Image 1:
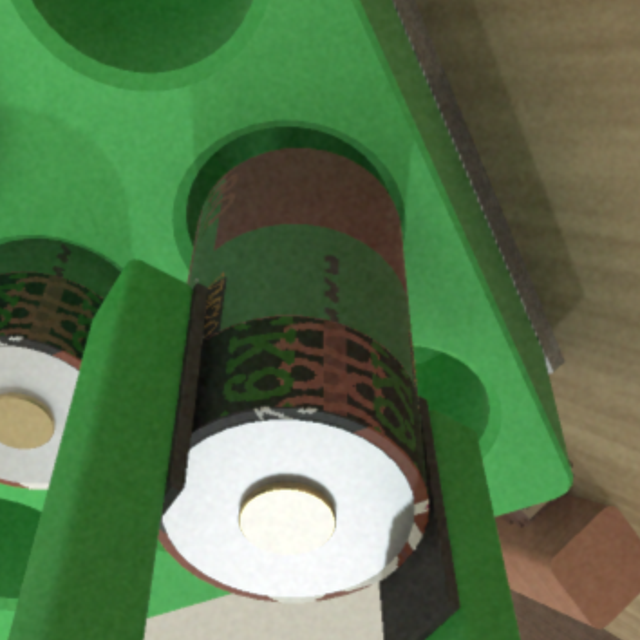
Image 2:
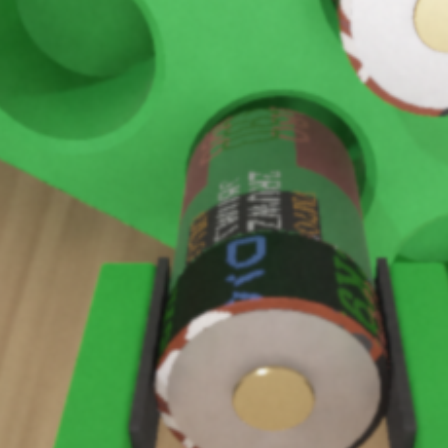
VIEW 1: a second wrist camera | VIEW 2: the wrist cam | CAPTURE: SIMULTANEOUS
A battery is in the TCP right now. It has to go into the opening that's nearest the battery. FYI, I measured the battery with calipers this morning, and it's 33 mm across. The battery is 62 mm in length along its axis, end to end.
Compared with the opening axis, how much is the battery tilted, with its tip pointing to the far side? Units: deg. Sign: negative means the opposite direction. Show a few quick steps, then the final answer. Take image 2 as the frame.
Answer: If it were straight, the battery would be seen about 27° from end-on
It's seen about 28° from end-on
Its back end leans 28 - 27 = 1° to the far side, so its tip points to the near side
Answer: -1

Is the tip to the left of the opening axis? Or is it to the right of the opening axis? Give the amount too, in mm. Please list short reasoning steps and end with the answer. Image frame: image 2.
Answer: Tip at (270, 187), opening at (281, 181)
Gap along the axis ≈ 2.1 mm
Pushed straight in, it lands at (270, 182)
Its miss has a component of 10.2 px left
Scale that way ≈ 5.07 px/mm
Offset = 10.2 / 5.07 = 2.0 mm
Answer: Left, 2.0 mm
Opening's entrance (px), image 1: (288, 228)
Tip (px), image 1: (299, 240)
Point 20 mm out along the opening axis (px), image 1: (284, 300)
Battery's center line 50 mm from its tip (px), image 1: (290, 451)
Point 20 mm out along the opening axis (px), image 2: (281, 232)
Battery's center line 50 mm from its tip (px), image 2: (272, 346)
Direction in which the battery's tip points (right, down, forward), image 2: [-0.01, -0.59, 0.81]
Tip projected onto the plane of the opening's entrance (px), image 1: (299, 233)
